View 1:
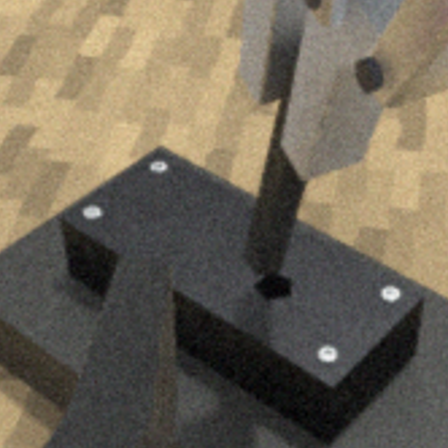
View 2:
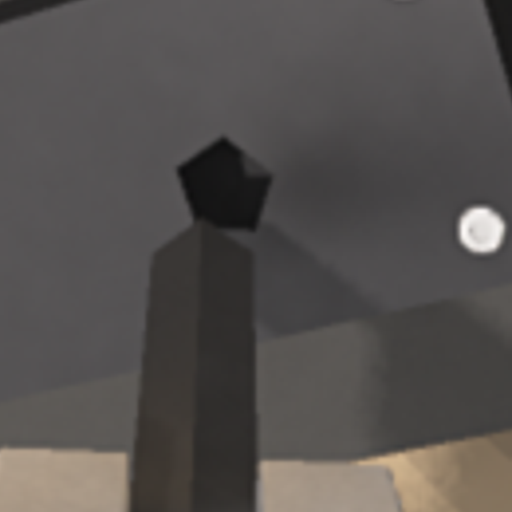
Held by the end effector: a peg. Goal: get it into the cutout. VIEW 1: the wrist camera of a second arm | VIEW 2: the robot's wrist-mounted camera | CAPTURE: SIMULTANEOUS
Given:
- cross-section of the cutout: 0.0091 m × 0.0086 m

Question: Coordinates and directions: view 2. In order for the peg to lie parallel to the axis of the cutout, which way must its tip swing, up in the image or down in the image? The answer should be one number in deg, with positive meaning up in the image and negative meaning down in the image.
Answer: -1
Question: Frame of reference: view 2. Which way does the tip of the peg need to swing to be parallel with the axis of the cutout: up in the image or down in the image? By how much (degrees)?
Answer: down, 1°
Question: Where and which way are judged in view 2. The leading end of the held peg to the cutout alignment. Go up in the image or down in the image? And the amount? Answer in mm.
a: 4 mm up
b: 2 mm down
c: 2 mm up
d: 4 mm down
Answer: a
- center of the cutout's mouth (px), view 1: (274, 286)
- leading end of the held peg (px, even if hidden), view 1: (263, 260)
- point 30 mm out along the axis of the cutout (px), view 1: (276, 180)
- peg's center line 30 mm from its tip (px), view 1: (286, 177)
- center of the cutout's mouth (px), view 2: (224, 187)
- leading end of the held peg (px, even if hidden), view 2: (202, 266)
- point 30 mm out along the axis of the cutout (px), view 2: (111, 303)
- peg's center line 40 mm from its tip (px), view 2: (196, 473)
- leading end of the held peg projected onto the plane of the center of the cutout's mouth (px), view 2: (238, 227)
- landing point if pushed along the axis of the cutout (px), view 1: (263, 296)
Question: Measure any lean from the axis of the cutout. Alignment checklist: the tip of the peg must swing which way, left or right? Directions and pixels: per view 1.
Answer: right
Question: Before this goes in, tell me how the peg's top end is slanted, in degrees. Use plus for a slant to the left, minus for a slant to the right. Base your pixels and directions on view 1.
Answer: -8°
